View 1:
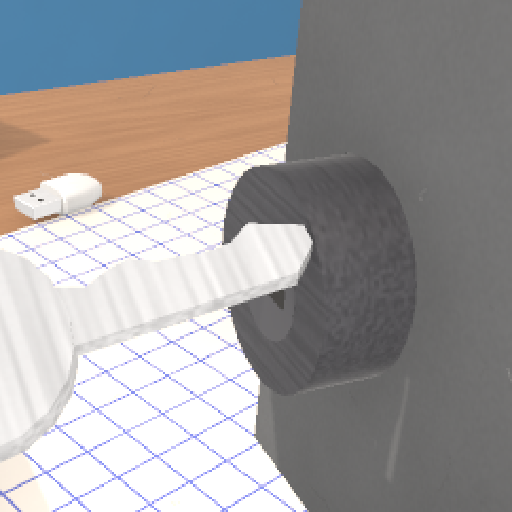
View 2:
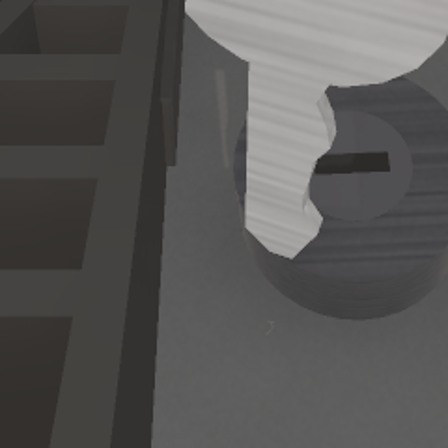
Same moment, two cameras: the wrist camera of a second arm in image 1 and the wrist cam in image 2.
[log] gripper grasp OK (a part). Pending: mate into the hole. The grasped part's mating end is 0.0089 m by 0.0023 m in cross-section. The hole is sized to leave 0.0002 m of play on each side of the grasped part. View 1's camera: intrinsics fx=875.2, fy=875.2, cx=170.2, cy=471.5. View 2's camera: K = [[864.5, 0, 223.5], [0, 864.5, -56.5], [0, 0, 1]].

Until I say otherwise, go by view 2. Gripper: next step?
Swing the part's tail end 3.9° to the left and 12.8° nearer to the camera, pivoting on its tip. Turn it 22.1° anticlockwise, as seen from its tail end. Move the part 8 mm to the right and 11 mm further from the camera. Then push it straight in.

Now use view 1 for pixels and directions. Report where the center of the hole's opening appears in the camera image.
(268, 284)

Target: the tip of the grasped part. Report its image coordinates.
(307, 240)

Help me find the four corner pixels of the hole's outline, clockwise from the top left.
(253, 258), (285, 292), (283, 311), (252, 276)

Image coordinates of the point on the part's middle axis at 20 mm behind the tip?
(142, 294)

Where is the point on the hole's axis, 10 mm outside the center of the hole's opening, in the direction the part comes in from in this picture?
(196, 296)

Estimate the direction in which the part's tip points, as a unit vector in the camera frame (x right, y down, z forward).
[0.94, -0.32, 0.08]

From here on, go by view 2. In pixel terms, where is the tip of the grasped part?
(284, 247)

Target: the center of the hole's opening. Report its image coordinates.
(351, 163)

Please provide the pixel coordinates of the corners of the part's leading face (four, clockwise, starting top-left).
(276, 235), (298, 243), (292, 259), (270, 251)

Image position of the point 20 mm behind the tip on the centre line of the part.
(292, 128)

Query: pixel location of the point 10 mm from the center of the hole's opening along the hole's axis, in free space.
(353, 121)

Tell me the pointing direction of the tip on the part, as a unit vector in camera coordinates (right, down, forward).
[0.00, 0.81, 0.58]

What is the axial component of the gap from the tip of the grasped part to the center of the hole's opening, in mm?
0

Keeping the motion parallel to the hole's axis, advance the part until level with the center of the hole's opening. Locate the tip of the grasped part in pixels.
(284, 248)

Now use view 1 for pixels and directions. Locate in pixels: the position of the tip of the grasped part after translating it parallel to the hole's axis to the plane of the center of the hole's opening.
(310, 239)
